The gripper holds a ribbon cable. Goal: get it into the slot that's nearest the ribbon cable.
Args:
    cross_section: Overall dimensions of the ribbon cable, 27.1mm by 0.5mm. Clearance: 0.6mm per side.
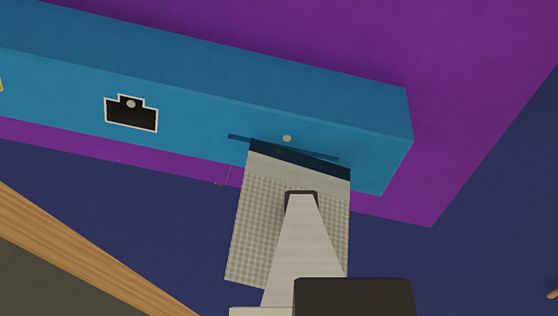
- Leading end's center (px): (301, 154)
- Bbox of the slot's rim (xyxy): [227, 134, 338, 162]
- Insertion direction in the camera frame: [0.08, -0.71, 0.70]
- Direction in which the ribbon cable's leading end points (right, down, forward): [0.11, -0.80, 0.59]
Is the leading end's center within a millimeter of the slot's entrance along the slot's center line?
Yes
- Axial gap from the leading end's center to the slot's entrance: 0.07 cm
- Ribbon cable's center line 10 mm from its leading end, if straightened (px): (299, 183)
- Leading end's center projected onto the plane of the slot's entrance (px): (301, 152)
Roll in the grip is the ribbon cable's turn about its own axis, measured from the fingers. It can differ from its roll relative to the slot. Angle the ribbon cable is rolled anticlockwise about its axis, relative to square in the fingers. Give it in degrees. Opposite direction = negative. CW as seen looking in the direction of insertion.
-20
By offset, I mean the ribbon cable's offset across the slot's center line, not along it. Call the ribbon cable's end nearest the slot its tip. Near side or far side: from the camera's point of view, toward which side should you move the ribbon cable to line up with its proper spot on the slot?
Near side
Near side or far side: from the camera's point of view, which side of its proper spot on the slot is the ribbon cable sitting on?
Far side
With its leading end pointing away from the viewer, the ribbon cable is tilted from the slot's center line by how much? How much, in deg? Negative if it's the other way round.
-8
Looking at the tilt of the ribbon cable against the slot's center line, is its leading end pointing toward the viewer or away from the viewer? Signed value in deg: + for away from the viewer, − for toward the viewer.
-8
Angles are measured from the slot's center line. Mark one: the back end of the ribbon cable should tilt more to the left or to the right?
right
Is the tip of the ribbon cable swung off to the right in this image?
Yes.
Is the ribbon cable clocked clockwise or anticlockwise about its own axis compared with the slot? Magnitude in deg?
Clockwise, 8°
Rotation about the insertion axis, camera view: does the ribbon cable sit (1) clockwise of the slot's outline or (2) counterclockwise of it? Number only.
1
